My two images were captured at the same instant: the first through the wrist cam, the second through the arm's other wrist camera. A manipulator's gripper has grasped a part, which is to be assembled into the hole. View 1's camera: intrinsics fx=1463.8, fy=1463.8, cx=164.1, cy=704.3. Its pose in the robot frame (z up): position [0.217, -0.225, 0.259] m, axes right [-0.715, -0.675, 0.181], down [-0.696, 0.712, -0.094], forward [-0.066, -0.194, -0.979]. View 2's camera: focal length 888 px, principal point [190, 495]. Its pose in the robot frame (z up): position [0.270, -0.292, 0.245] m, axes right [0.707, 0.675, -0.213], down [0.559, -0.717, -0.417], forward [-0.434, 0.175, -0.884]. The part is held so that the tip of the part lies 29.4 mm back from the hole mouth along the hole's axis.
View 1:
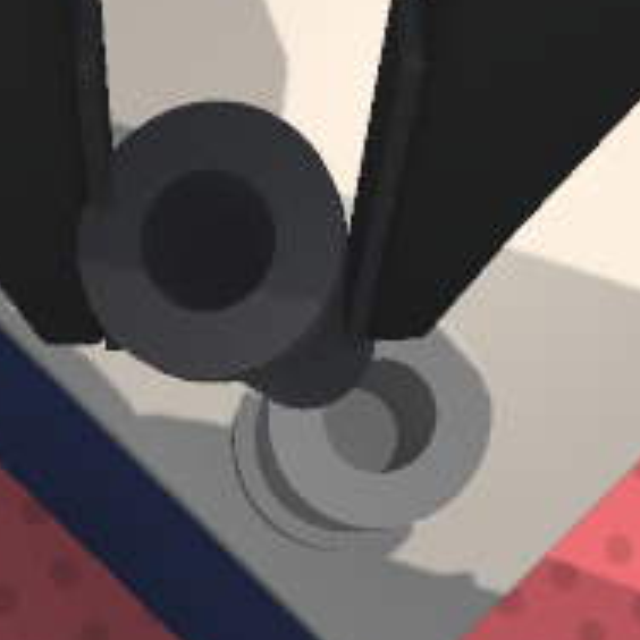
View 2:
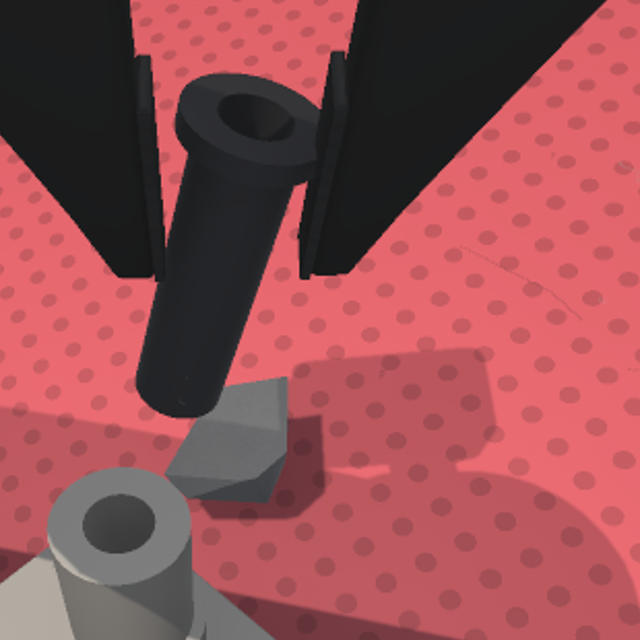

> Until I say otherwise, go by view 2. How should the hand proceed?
Swing the part's tail end 13 deg to the left, pivoting on its tip. Shift the part 9 mm to the left and 4 mm away from the viewer. Then slide it straight in.
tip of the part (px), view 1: [306, 339]
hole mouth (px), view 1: [380, 415]
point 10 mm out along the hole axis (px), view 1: [396, 404]
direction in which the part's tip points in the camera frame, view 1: [0.24, -0.10, 0.97]
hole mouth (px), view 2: [119, 523]
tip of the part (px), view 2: [177, 386]
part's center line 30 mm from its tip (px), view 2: [251, 136]
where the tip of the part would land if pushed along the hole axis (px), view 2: [184, 538]
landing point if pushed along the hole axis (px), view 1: [277, 387]

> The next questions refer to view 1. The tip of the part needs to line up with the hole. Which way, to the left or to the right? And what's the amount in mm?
right, 9 mm

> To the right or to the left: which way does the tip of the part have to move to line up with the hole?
right

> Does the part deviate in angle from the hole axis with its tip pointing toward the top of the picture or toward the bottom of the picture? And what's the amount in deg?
0 deg

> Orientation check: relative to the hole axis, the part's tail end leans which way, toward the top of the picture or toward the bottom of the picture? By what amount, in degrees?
0 deg

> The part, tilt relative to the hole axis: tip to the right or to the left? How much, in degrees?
right, 13 deg

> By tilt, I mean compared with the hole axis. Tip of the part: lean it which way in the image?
Left

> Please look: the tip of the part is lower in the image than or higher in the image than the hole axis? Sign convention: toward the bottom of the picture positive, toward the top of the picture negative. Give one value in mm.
-2

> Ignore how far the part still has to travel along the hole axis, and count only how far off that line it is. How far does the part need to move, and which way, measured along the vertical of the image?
2 mm toward the bottom
